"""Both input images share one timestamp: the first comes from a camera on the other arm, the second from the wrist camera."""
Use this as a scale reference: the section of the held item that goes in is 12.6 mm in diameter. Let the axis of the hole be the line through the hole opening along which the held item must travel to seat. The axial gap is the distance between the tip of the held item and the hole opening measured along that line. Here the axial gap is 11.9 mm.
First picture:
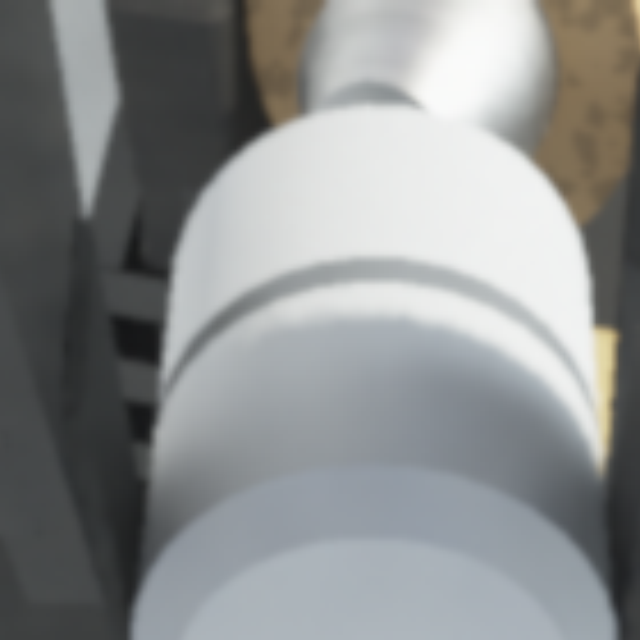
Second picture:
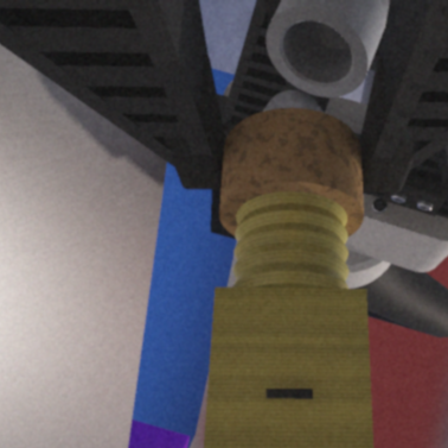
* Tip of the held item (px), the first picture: (382, 163)
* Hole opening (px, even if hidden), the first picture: (380, 311)
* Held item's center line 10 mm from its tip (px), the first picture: (447, 57)
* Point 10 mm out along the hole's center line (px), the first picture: (382, 184)
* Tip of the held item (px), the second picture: (293, 107)
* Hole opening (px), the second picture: (316, 56)
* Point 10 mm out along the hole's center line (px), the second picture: (297, 99)
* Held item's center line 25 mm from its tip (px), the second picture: (291, 244)
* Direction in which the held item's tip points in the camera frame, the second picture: [0.01, -0.94, 0.34]
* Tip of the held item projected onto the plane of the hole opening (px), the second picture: (316, 55)
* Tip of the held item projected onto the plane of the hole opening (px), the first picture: (379, 313)
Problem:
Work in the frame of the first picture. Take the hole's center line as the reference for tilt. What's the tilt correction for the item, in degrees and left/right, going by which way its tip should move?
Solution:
19° right
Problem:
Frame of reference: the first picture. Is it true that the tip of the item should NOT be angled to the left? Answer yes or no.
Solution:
yes
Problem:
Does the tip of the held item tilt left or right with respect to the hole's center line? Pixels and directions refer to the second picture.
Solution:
Left
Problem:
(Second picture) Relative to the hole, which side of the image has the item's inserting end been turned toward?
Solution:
Left
